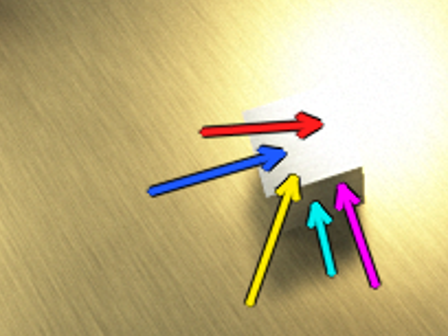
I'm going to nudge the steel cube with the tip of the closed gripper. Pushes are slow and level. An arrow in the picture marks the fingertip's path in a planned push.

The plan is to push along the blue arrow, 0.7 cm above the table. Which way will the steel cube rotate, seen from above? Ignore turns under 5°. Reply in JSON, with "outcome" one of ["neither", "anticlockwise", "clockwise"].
{"outcome": "clockwise"}

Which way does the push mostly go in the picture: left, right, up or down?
right
